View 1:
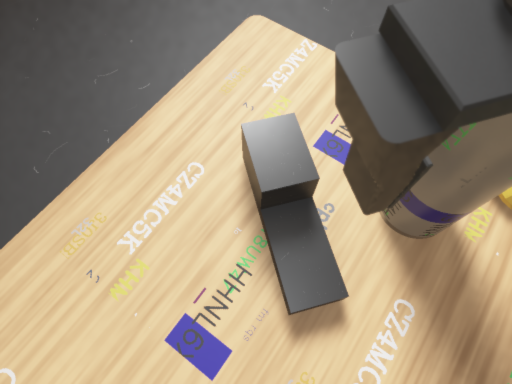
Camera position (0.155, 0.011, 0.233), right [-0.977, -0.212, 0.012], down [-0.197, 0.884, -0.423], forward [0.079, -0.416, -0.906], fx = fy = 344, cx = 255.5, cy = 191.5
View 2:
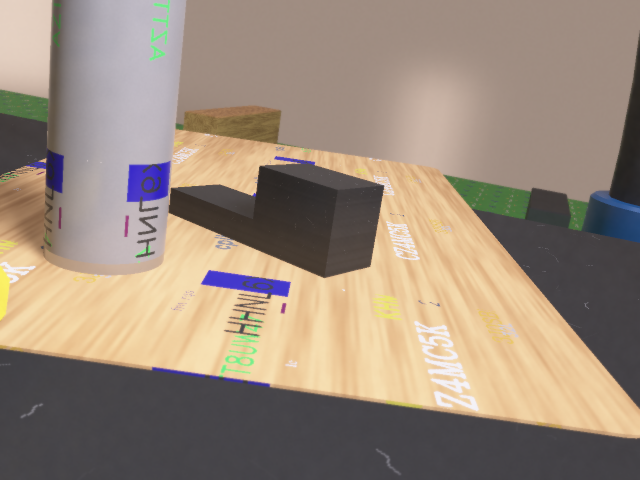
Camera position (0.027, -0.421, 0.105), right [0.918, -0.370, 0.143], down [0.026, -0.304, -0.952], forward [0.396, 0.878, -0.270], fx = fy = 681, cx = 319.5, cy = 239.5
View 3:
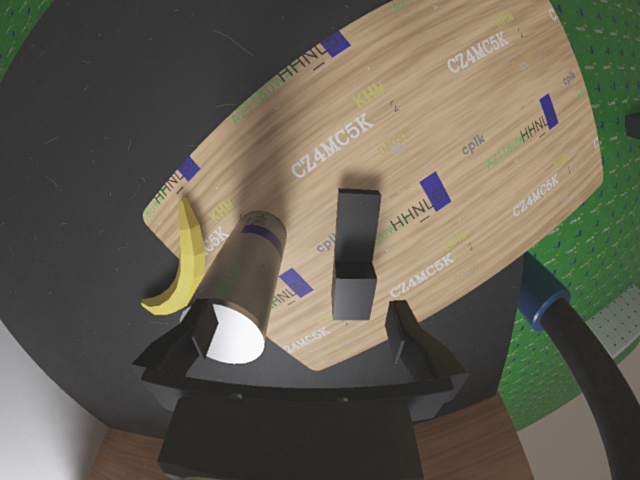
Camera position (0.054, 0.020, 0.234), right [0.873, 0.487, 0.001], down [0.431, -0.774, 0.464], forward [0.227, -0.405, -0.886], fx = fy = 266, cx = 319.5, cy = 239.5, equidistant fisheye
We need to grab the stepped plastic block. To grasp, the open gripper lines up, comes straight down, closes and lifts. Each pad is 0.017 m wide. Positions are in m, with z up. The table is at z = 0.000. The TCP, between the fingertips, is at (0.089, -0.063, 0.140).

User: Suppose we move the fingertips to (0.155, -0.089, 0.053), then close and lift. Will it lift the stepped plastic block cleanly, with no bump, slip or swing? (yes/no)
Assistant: no
